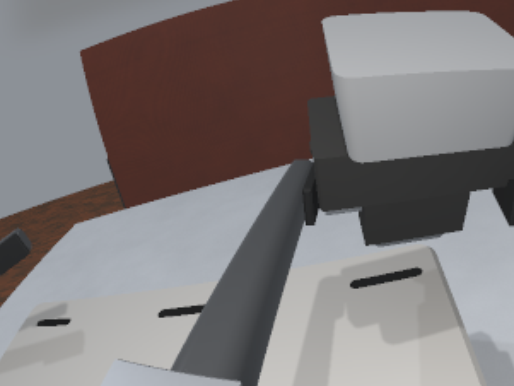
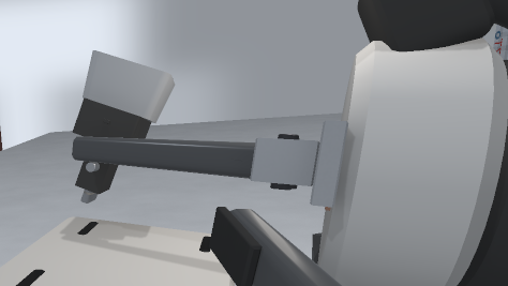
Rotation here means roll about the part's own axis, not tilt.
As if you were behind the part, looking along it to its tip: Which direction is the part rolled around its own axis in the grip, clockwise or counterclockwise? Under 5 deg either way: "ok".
counterclockwise

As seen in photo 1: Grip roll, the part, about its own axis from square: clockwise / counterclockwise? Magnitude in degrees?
counterclockwise, 12 deg

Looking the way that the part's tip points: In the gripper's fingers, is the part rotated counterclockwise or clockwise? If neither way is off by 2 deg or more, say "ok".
counterclockwise

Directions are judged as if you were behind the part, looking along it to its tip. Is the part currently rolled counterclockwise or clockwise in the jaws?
counterclockwise
